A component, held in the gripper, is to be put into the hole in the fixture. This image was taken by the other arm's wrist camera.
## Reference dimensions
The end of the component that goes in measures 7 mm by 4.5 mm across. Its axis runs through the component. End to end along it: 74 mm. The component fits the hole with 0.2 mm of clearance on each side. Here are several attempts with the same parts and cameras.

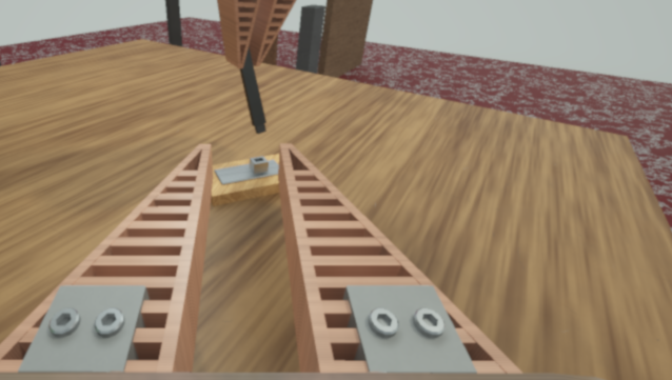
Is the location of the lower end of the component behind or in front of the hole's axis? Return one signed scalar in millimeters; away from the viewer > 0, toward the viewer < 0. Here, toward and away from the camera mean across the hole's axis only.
3.6
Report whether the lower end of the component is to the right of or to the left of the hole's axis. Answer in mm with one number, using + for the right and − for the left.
0.7

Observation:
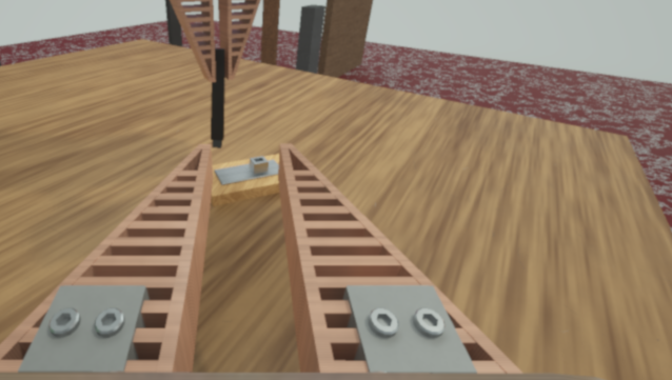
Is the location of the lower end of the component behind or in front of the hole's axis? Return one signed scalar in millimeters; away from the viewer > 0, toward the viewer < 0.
2.1
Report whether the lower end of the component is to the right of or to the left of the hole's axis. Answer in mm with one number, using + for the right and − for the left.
-33.0

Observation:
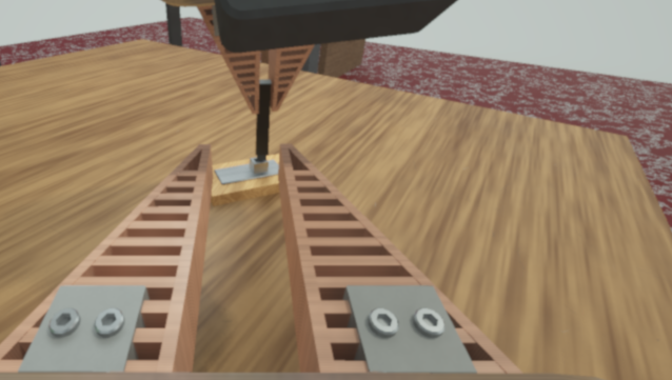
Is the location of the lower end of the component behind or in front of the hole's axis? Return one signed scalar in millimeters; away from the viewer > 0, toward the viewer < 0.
0.5
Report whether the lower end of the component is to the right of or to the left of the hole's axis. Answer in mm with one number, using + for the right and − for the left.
2.1

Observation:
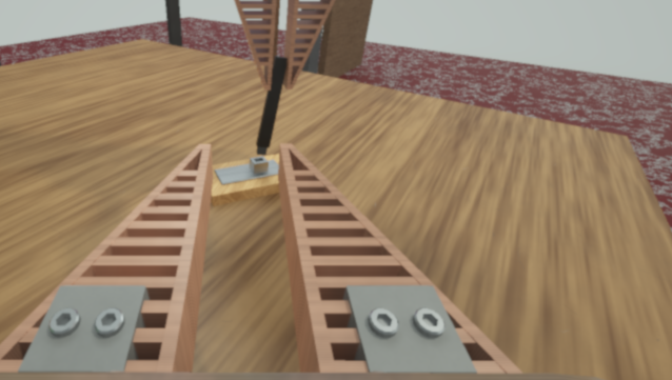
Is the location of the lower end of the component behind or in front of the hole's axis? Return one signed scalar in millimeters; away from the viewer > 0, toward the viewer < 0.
-3.2
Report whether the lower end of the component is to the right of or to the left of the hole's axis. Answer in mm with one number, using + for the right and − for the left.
1.4

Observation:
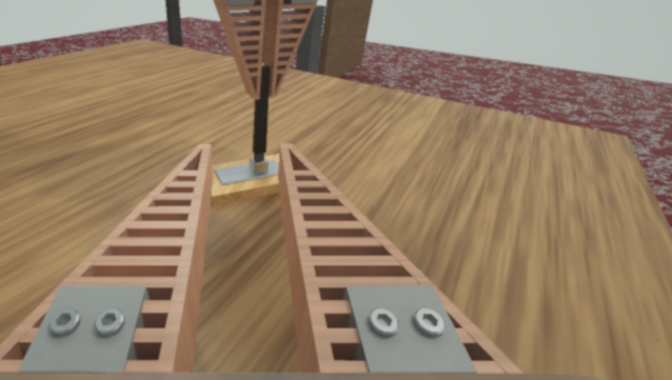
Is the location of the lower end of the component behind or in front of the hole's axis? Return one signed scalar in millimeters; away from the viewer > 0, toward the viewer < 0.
0.0
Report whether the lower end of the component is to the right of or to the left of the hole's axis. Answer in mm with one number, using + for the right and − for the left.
0.0

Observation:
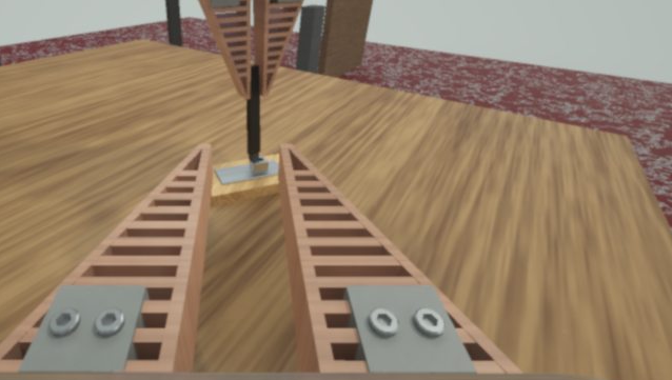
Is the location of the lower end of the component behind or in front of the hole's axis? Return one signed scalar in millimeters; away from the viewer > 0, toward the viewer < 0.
-1.5
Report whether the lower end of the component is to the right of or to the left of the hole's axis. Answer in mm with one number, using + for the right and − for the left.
-3.9

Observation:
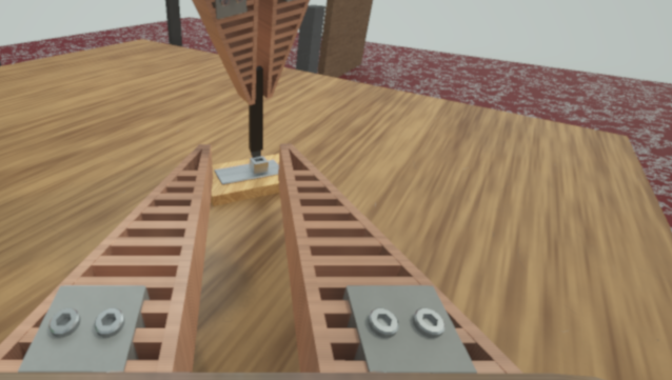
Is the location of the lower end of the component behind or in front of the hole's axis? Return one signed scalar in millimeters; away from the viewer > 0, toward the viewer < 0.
-6.5
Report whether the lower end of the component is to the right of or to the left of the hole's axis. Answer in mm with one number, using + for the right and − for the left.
-2.6

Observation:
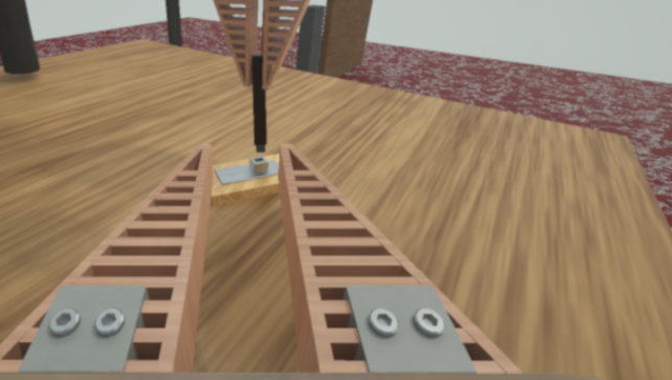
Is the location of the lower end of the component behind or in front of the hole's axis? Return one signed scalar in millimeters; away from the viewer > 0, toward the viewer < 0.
-1.1
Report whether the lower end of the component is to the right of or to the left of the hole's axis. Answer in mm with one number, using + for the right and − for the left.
1.0
